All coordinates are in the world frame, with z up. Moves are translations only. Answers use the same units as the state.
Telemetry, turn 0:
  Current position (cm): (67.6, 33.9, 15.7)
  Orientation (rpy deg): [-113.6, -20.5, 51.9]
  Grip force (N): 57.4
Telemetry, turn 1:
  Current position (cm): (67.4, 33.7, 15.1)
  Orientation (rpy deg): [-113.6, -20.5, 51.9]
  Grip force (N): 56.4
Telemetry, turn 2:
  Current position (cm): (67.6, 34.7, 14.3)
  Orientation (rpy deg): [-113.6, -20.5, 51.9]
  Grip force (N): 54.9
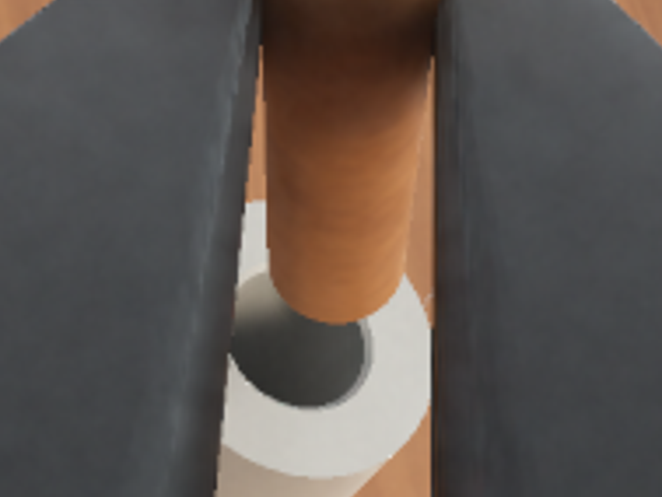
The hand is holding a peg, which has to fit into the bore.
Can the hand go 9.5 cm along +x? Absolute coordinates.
(77.1, 34.7, 14.3)
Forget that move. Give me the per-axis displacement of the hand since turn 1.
(0.2, 1.0, -0.8)
